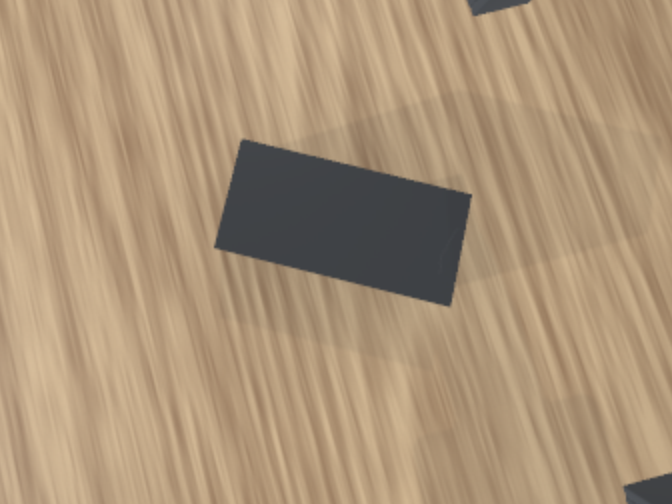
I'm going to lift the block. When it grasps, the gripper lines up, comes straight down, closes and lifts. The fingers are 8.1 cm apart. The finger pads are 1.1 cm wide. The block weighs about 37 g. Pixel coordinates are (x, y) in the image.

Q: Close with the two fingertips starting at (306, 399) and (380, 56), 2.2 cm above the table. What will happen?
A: It's held firmly, and lifts cleanly.
